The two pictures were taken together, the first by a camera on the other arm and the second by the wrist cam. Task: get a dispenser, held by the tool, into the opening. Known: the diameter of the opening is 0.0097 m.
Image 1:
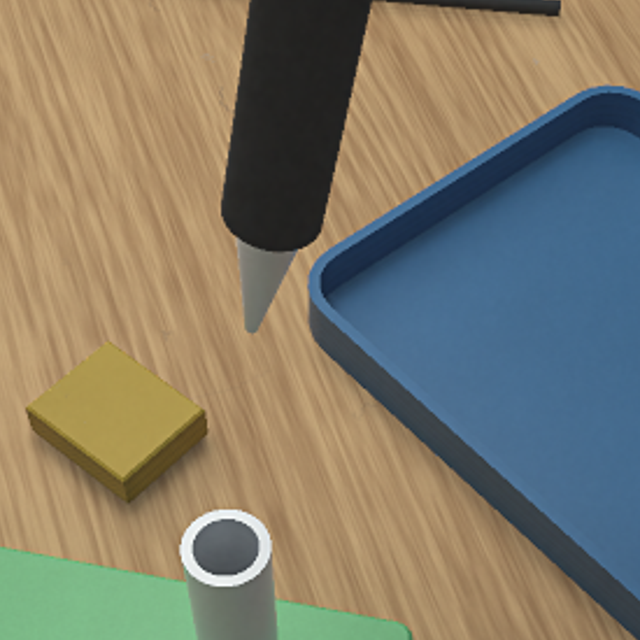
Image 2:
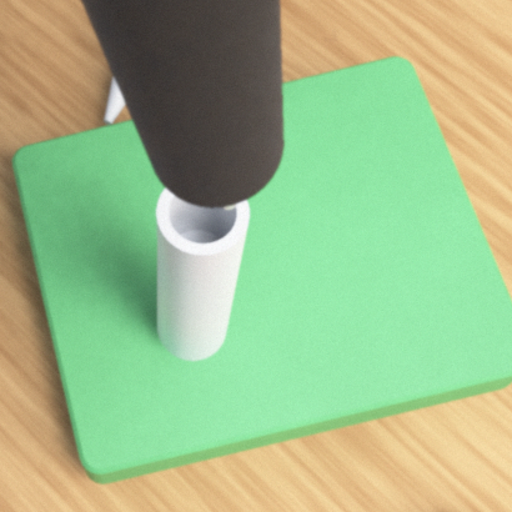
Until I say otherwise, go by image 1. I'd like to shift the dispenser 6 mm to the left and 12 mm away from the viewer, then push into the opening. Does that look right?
Not yet. That move goes the wrong way. Swing the dispenser's top 10° to the left and 3° toward the viewer, pivoting on its tip. Shift the dispenser 6 mm to the left and 12 mm toward the viewer. Then push it straight in.

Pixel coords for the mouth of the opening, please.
(225, 547)

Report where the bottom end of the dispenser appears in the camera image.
(251, 328)

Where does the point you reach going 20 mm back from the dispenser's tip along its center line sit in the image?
(273, 209)

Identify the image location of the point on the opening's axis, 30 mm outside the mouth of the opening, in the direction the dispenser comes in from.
(209, 423)

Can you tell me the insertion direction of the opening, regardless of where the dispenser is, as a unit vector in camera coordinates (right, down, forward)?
[-0.05, 0.52, 0.85]

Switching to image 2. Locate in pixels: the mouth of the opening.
(202, 212)

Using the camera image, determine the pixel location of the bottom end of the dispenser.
(228, 201)

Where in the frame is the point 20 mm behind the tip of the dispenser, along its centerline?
(214, 140)

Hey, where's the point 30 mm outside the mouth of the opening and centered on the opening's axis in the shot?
(212, 107)

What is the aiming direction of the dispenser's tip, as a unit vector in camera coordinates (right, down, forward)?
[0.23, 0.23, 0.95]

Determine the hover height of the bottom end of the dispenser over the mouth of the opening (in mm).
33 mm

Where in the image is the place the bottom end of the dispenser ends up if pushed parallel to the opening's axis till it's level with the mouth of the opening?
(213, 302)

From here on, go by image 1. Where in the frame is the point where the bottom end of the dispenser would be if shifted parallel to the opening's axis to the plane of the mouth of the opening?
(263, 475)
